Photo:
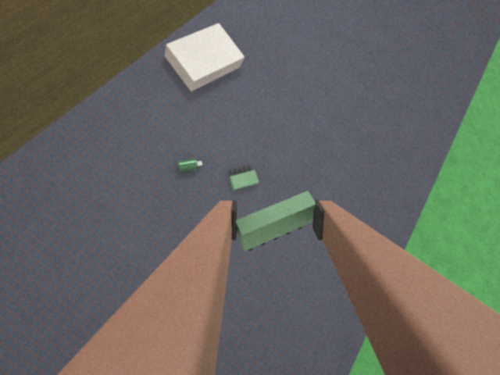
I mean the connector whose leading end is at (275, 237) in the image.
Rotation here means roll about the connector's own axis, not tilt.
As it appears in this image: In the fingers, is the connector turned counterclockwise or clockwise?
Counterclockwise

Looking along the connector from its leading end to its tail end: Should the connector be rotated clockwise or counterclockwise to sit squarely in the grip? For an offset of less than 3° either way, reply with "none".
Counterclockwise

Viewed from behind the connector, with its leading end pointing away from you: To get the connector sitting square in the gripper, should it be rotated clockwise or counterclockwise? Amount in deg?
Clockwise, 23.5°
